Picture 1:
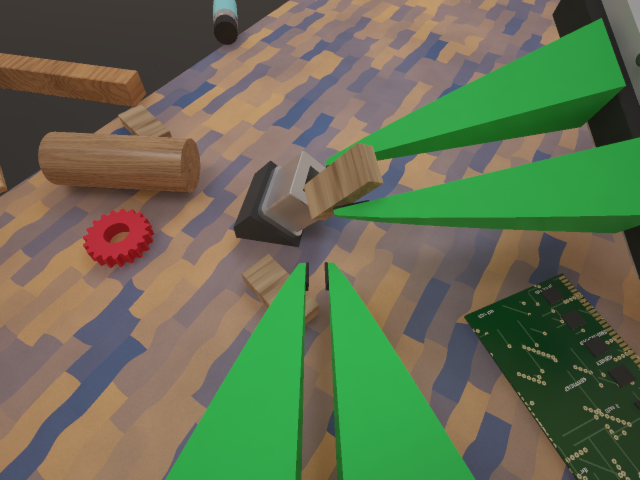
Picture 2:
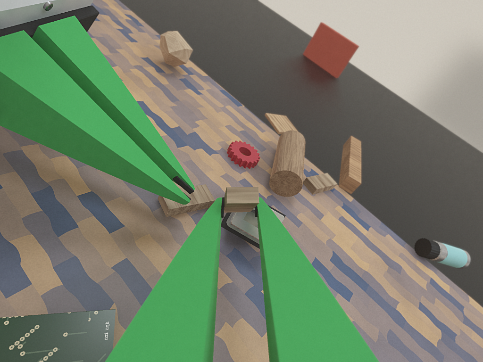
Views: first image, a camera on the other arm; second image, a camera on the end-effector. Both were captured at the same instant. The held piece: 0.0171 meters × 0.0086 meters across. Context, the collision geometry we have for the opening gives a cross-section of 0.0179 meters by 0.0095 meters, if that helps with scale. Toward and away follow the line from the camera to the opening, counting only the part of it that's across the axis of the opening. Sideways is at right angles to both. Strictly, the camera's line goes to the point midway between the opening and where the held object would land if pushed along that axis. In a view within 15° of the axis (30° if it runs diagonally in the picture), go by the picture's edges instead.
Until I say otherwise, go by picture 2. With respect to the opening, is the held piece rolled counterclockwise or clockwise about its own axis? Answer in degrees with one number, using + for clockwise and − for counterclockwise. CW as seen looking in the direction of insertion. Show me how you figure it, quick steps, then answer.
Across its tip, its midline runs from (223, 205) to (249, 205)
Matched to the opening, that would run from (225, 199) to (248, 212)
So it's rolled about 31° counterclockwise
Final answer: -31

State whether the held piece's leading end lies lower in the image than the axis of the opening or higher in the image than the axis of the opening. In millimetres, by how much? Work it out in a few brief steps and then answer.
Tip at (236, 205), opening at (258, 220)
Gap along the axis ≈ 6.5 mm
Pushed straight in, it lands at (236, 206)
Its miss has a component of 13.6 px up in the image
Scale that way ≈ 1.48 px/mm
Offset = 13.6 / 1.48 = 9.2 mm
Final answer: 9.2 mm higher

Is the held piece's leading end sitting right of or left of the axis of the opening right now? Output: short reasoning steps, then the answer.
Tip at (236, 205), opening at (258, 220)
Gap along the axis ≈ 6.5 mm
Pushed straight in, it lands at (236, 206)
Its miss has a component of 21.9 px left
Scale that way ≈ 1.46 px/mm
Offset = 21.9 / 1.46 = 15.0 mm
Final answer: left

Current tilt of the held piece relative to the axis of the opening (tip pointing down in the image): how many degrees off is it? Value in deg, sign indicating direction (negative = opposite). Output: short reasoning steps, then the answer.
Tip at (236, 205)
30 mm back along its center line: (241, 197)
If it were straight, that would be at (240, 202)
The difference has a component of 4.5 px up in the image
At about 1.81 px/mm, that's 4.5 / 1.81 = 2.5 mm
Its back end leans asin(2.5 / 30) = 5° that way, so its tip points down in the image
Final answer: 5
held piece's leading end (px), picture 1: (314, 203)
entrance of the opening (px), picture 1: (313, 183)
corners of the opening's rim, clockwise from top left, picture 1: (310, 165), (323, 176), (317, 201), (302, 190)
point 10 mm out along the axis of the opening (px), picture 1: (326, 174)
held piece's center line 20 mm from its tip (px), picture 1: (341, 183)
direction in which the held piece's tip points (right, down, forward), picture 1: [-0.59, 0.35, 0.73]
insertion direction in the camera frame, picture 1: [-0.66, 0.34, 0.68]
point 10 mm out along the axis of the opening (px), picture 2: (260, 219)
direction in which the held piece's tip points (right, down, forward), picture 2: [-0.10, 0.23, 0.97]
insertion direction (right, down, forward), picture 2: [-0.09, 0.15, 0.98]
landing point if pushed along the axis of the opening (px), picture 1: (305, 208)
